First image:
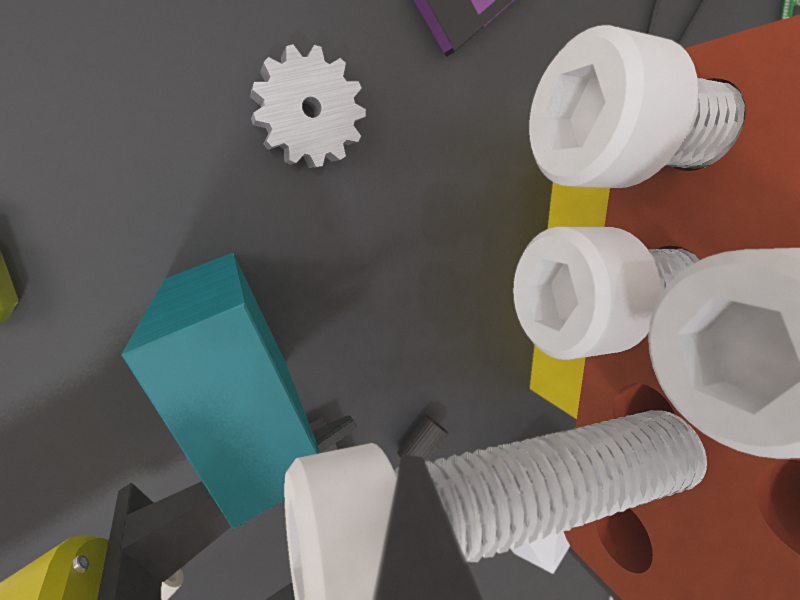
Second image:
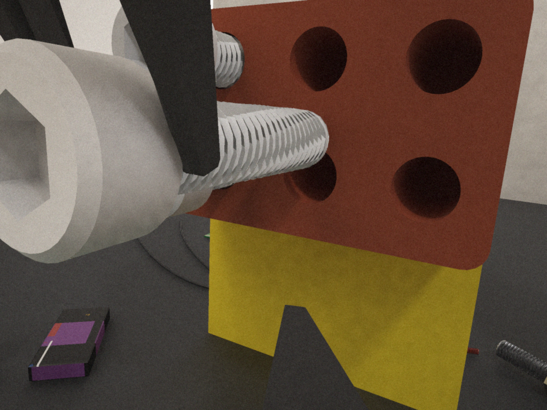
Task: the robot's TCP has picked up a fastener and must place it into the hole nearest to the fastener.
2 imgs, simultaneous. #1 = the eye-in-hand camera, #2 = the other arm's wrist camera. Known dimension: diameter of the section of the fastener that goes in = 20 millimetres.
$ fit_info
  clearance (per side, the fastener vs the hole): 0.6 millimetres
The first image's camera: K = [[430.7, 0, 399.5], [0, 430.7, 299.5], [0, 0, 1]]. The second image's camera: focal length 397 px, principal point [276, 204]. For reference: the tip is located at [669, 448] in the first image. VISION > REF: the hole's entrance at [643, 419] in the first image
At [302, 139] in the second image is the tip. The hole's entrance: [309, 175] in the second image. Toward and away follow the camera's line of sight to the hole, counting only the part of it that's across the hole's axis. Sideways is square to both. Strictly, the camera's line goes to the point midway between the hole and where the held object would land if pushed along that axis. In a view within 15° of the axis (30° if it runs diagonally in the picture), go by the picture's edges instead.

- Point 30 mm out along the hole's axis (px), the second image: [268, 186]
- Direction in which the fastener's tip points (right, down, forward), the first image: [0.93, -0.06, 0.37]
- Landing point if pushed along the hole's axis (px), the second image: [310, 138]
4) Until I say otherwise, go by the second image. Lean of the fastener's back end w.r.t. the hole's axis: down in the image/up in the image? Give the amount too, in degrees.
0°
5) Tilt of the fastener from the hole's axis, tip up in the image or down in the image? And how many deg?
0°
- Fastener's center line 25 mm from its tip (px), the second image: [266, 141]
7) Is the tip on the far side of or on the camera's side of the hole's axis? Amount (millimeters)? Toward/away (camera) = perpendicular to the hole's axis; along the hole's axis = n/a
3 mm to the camera's side
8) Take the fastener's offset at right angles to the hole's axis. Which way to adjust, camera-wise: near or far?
Far.
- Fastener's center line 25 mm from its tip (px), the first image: [596, 468]
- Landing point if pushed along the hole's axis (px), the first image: [687, 443]
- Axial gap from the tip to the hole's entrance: 7 mm
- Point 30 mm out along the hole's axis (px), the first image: [562, 438]
